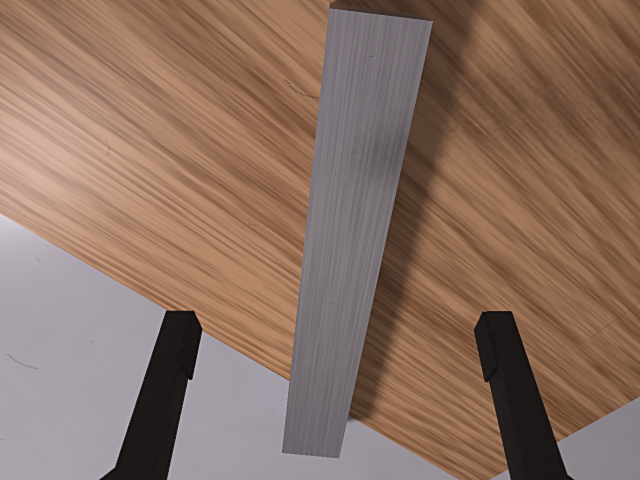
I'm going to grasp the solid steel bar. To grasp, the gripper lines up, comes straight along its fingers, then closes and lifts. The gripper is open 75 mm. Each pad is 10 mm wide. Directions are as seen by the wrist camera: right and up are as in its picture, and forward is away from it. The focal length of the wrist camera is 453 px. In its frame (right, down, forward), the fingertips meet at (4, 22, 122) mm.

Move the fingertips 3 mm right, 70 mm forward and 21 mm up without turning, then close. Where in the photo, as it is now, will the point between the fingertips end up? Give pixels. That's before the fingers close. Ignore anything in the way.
(336, 242)

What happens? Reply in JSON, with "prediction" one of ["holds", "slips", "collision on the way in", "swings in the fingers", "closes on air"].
{"prediction": "swings in the fingers"}
